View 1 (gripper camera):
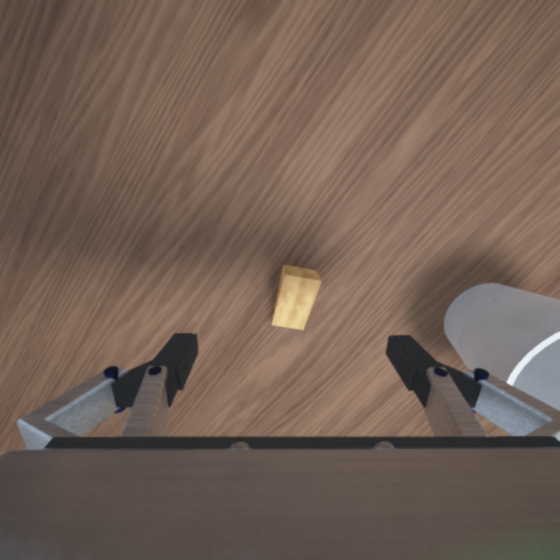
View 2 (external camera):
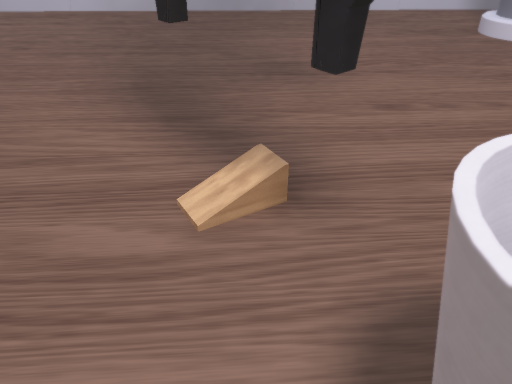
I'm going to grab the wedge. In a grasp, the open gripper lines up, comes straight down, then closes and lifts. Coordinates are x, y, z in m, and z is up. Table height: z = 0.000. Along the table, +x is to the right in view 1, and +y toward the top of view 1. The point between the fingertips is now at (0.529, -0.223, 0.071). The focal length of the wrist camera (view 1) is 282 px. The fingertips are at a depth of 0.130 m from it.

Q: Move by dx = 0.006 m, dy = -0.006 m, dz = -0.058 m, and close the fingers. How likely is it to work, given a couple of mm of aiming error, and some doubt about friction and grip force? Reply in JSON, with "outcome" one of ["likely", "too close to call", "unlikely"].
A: {"outcome": "too close to call"}
